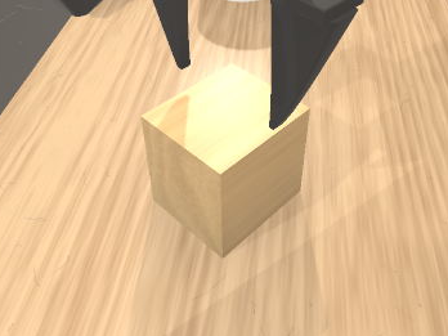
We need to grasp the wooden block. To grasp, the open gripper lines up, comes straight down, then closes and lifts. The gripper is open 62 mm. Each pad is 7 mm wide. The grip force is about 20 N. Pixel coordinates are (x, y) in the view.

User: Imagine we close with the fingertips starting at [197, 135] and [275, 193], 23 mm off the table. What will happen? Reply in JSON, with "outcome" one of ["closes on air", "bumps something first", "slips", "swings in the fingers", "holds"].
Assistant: {"outcome": "holds"}
